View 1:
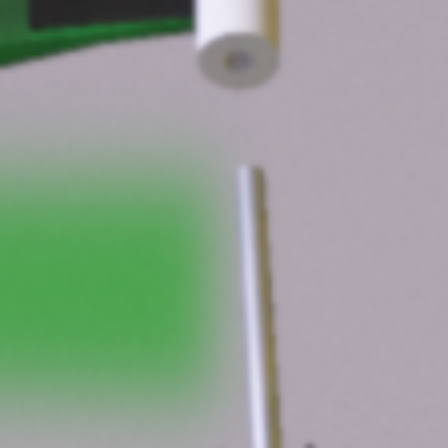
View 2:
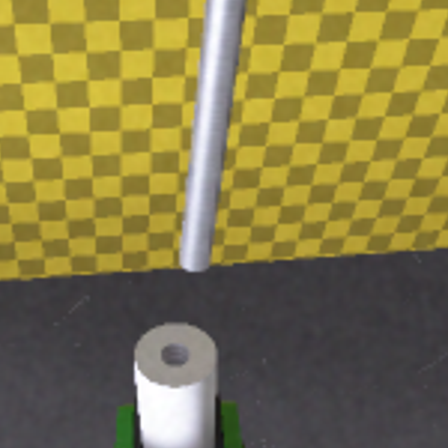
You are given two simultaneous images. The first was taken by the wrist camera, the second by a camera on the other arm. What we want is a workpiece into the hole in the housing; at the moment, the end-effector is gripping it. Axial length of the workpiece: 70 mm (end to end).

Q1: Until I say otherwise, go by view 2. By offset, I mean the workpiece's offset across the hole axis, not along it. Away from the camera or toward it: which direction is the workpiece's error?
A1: Away from the camera.

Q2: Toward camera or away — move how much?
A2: 1.6 mm toward the camera.

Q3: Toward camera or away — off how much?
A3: 1.6 mm away from the camera.

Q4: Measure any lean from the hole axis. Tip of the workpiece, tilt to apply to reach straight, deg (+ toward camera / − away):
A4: -3°

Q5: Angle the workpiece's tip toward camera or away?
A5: away

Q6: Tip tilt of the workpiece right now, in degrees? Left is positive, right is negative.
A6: +6°

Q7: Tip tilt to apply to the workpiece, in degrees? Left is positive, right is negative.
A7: -6°

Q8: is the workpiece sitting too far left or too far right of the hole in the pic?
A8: too far right
